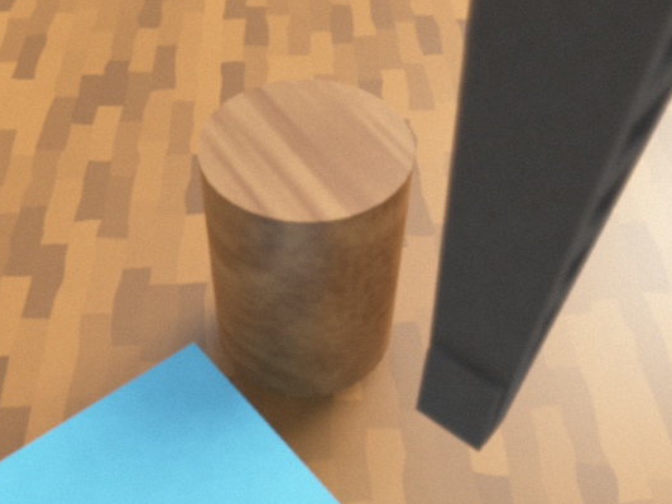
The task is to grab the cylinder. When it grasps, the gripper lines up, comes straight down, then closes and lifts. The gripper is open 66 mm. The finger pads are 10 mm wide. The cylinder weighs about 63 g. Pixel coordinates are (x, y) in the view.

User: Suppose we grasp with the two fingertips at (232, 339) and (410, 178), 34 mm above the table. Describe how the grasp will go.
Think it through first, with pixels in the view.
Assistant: Way in: clear.
The fingers overlap it by 28 mm from their tips.
Width at the pads: 45 mm
Once gripped, the pads press on it about 5° from head-on.
Weight: about 63 g
Center of mass: (305, 243), 8 mm horizontally from the middle of where it's gripped
The pads can hold that.
Answer: It's held firmly, and lifts cleanly.
